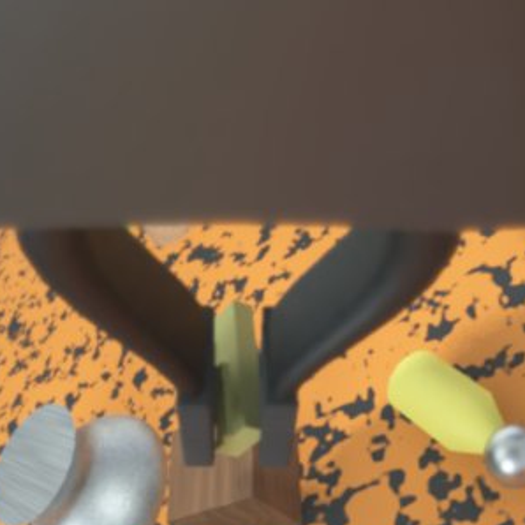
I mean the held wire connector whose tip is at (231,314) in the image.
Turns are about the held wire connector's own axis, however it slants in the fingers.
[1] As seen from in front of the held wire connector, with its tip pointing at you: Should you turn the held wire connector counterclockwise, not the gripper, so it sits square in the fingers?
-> No

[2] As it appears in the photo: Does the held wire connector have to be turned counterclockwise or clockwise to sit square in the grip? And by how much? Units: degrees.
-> 31° counterclockwise
